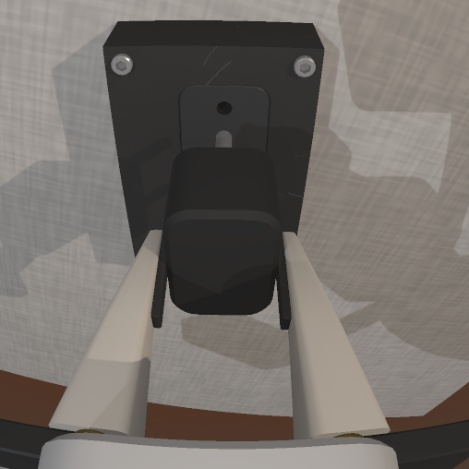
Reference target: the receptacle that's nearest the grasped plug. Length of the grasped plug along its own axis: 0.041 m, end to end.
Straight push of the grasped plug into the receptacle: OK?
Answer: Yes. It's lined up and straight, so guide it straight in.
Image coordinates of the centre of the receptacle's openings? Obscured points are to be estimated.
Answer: (223, 133)
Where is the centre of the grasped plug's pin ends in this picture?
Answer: (223, 162)
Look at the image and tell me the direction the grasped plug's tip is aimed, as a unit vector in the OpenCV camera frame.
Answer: [0.01, -0.58, 0.81]
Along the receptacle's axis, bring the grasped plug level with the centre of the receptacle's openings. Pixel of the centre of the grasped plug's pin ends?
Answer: (223, 134)
